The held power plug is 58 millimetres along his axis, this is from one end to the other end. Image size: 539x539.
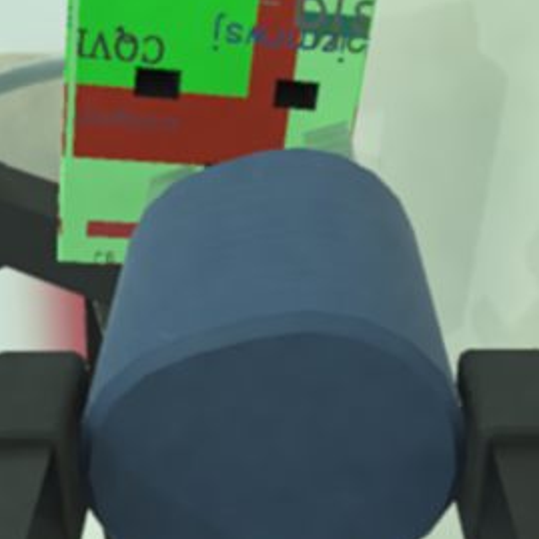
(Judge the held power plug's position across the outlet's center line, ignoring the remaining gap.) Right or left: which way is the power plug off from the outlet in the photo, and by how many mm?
Right, 3.7 mm
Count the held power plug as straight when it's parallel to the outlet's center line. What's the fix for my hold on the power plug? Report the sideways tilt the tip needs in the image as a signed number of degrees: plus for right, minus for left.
-8.4°
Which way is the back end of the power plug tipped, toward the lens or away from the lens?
Toward the lens
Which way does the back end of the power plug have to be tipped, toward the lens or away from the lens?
Away from the lens
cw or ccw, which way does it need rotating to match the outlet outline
cw
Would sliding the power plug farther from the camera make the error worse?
Yes
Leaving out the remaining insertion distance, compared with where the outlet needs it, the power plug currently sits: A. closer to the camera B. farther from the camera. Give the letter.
B
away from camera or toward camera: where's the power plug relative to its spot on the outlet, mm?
away from camera, 3.1 mm
